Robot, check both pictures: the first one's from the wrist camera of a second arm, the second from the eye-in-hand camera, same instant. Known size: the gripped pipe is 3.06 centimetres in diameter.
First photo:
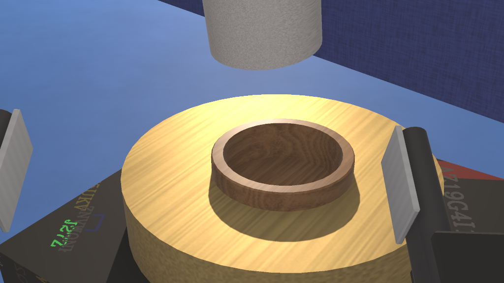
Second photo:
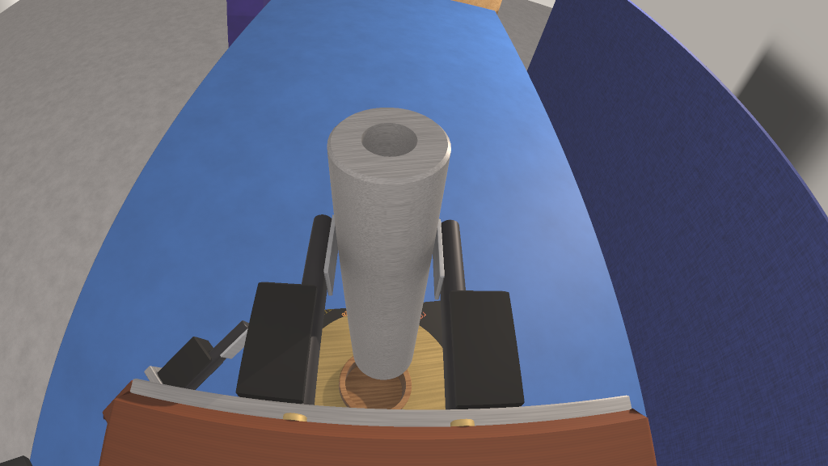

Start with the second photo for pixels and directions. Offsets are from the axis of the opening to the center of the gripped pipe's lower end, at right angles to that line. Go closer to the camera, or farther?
Closer.
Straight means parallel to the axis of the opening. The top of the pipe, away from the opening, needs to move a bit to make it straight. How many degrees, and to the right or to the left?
7° to the right
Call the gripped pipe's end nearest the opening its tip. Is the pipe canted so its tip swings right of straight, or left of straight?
Right
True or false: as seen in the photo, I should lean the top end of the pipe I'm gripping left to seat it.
False
